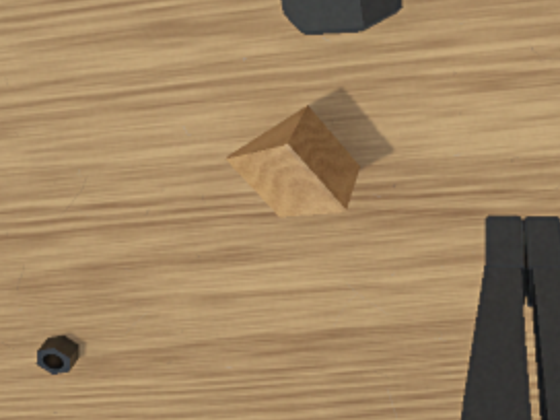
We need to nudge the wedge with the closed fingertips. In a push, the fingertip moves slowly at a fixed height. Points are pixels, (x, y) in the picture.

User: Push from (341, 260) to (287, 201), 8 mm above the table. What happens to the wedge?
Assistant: It slides, and turns clockwise by about 25° (seen from above).
